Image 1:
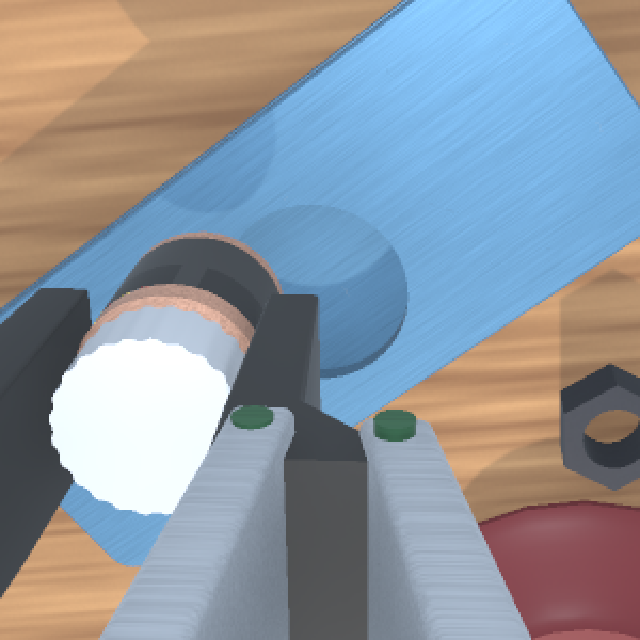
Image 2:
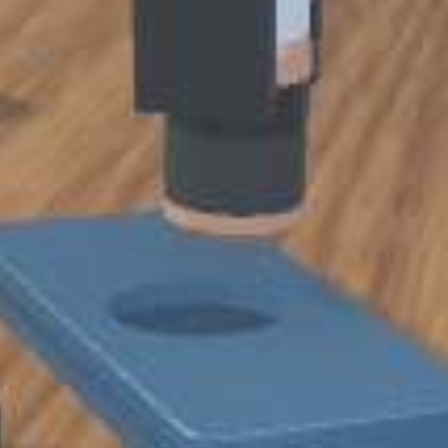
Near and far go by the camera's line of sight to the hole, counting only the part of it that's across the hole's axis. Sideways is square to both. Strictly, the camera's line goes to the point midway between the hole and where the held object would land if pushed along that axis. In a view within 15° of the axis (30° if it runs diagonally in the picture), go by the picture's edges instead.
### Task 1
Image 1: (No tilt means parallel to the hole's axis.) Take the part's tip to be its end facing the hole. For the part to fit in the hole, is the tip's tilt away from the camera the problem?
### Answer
Yes
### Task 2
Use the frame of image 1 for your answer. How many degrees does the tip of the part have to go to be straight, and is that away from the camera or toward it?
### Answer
2.8°, toward the camera
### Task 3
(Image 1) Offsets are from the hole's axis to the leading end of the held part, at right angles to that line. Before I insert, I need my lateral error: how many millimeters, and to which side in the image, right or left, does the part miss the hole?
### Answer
15.9 mm, left
